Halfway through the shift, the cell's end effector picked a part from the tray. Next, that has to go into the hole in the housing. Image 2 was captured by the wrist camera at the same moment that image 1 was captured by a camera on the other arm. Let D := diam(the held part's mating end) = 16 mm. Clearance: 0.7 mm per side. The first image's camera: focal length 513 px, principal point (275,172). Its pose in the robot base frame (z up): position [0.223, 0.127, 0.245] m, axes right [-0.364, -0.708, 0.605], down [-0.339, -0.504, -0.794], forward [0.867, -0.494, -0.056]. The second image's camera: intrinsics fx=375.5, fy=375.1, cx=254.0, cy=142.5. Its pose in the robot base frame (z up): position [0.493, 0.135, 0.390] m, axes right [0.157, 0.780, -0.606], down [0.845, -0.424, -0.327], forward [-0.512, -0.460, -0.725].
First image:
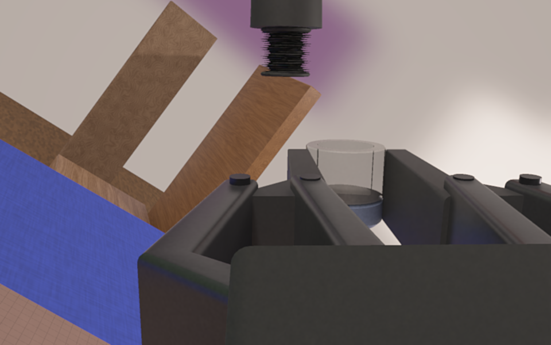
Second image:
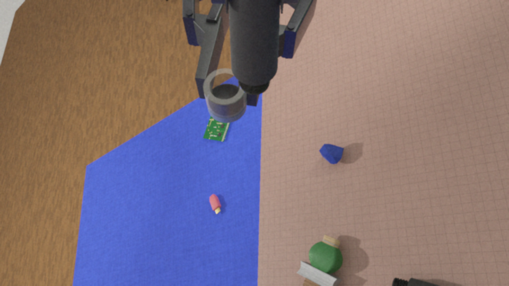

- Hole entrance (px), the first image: (345,145)
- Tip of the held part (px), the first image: (285,76)
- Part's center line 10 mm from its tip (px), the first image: (285,43)
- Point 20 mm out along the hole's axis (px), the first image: (348,78)
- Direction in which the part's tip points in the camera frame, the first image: [-0.01, 0.98, 0.21]
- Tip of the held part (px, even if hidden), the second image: (254,82)
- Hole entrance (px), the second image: (224,86)
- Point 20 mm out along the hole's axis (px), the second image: (221,65)
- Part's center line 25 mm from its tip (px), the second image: (254,52)
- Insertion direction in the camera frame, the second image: [0.00, 0.39, 0.92]
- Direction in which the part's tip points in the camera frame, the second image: [0.00, 0.39, 0.92]
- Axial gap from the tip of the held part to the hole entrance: 20.3 mm
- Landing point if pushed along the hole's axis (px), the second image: (254,102)
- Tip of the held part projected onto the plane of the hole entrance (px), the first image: (284,141)
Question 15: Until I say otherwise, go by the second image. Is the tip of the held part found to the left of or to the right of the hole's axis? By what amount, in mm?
16.1 mm right
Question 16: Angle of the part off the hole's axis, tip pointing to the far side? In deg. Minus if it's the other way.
0.0
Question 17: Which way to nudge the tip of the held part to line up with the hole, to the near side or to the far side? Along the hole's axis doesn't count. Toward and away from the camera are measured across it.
Far side
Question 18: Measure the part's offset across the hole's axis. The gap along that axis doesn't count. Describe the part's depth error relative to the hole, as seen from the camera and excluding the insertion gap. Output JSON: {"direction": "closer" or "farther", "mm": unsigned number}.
{"direction": "closer", "mm": 11.6}
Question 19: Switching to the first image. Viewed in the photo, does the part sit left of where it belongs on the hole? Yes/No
Yes
